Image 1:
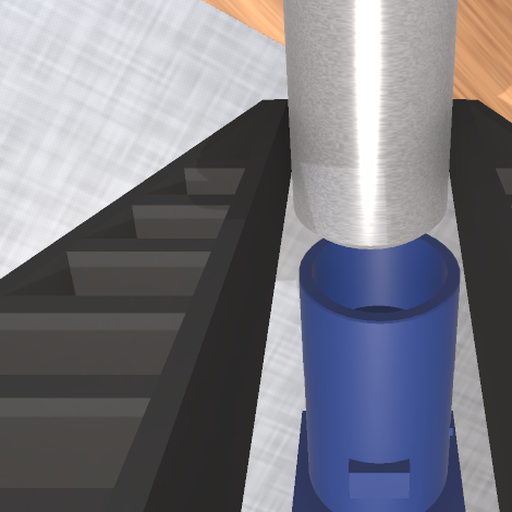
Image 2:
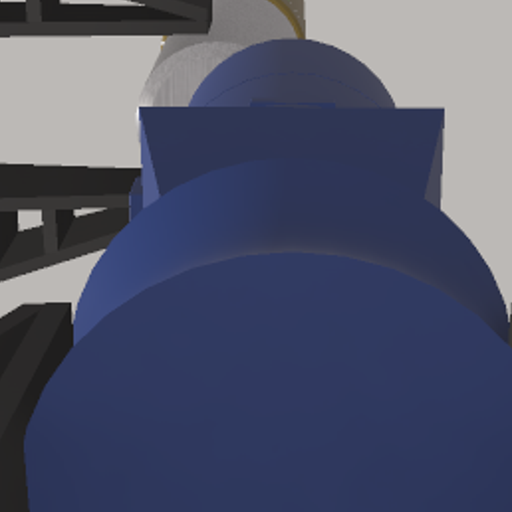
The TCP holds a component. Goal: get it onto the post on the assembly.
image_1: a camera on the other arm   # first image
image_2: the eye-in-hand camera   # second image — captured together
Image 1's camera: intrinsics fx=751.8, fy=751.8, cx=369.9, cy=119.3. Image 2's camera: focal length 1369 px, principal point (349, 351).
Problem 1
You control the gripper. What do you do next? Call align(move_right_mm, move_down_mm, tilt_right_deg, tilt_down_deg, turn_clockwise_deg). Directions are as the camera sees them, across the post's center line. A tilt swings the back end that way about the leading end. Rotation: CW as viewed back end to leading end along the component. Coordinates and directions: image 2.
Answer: align(-10.5, 1.5, 0, 0, 0)
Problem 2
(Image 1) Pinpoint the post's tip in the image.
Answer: (370, 212)
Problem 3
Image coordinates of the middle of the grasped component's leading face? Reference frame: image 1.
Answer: (379, 268)
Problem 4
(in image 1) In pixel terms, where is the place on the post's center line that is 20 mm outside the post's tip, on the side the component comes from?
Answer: (370, 312)
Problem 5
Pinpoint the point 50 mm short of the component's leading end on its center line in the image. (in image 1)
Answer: (378, 463)
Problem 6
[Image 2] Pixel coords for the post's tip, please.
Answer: (218, 128)
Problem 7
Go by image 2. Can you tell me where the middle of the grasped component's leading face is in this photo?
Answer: (292, 150)
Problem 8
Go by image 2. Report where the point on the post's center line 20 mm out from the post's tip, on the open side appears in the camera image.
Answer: (211, 165)
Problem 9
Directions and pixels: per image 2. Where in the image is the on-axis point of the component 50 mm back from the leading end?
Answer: (292, 282)
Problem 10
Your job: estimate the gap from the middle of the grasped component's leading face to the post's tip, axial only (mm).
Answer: 18.6 mm
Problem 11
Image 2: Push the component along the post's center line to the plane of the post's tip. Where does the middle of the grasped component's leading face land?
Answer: (292, 117)
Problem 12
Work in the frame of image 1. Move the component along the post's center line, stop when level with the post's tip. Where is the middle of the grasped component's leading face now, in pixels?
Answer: (380, 178)
